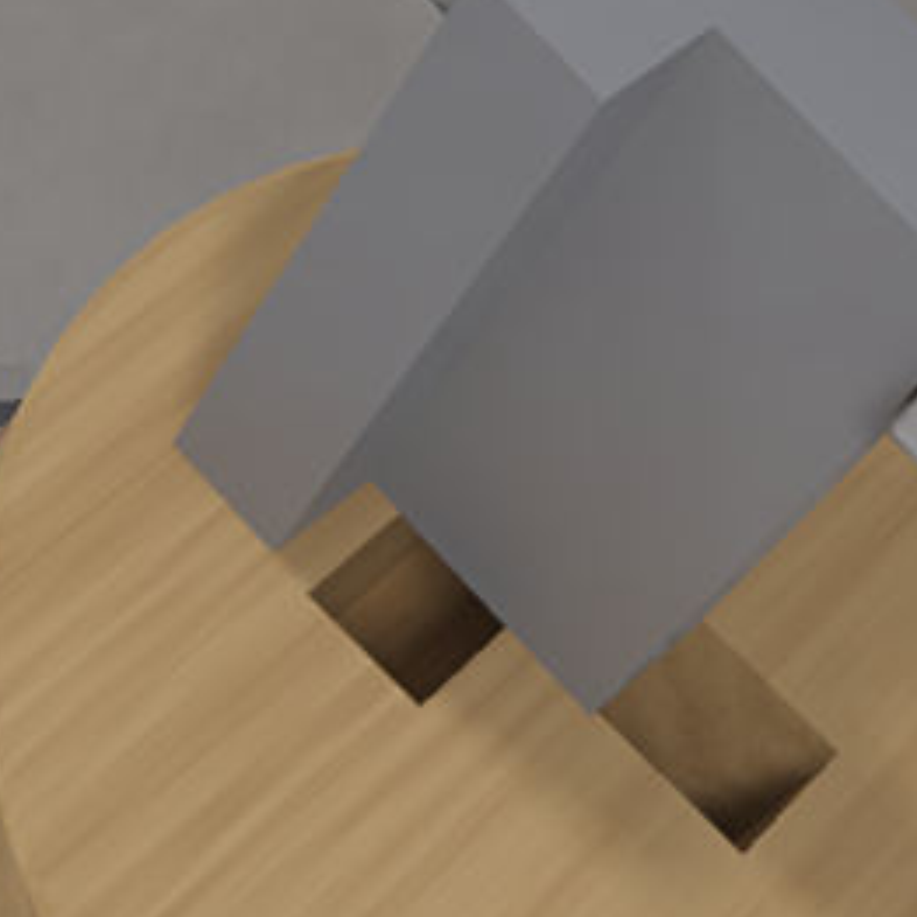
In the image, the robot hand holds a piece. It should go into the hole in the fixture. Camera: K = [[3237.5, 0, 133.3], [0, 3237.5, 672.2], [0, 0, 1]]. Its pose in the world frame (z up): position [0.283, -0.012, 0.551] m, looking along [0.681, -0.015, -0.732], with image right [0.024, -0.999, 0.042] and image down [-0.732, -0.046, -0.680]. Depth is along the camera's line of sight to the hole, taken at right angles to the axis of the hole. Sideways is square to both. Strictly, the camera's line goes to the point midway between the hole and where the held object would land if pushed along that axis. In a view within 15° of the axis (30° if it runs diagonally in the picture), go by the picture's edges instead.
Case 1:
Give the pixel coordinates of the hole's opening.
(619, 634)
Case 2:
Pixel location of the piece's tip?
(482, 501)
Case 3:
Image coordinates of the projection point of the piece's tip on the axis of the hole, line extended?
(621, 632)
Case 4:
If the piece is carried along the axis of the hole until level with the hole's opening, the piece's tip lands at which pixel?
(481, 503)
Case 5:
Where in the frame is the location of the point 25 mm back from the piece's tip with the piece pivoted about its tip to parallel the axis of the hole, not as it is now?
(621, 329)
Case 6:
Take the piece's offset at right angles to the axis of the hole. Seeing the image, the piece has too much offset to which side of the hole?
The left
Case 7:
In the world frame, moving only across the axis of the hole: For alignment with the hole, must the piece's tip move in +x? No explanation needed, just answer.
no
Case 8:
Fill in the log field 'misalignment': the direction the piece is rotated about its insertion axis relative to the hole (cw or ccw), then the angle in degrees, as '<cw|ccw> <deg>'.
cw 3
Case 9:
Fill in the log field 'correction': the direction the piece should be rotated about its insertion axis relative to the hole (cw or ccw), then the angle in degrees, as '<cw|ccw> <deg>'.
ccw 3
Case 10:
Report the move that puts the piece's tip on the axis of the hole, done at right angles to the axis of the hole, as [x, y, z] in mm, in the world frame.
[-8.5, -11.2, -5.4]
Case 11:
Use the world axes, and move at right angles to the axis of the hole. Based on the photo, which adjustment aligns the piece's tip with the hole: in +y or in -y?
-y
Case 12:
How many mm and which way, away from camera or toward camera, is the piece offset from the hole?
1.0 mm away from the camera.
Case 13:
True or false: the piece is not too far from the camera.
False
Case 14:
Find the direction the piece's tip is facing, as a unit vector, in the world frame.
[0.23, 0.28, -0.93]
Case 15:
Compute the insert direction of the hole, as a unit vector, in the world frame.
[0.22, 0.28, -0.93]
